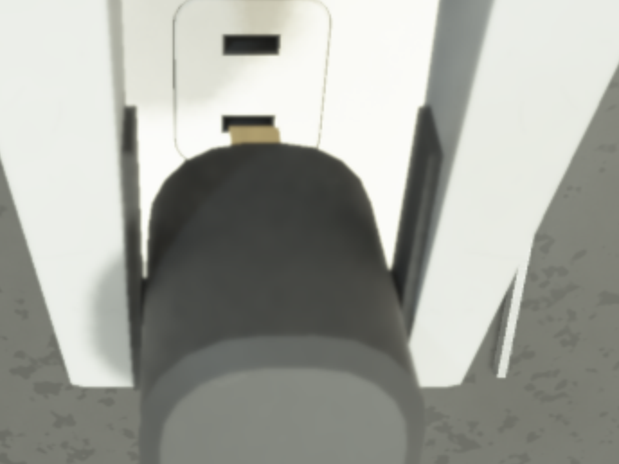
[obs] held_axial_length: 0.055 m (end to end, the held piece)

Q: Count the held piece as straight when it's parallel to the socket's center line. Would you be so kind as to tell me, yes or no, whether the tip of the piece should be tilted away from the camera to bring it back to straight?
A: No

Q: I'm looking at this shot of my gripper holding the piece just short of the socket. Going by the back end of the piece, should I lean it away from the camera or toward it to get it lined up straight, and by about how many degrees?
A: Away from the camera, 7.3°

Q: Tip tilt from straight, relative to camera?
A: 7.3° away from the camera.
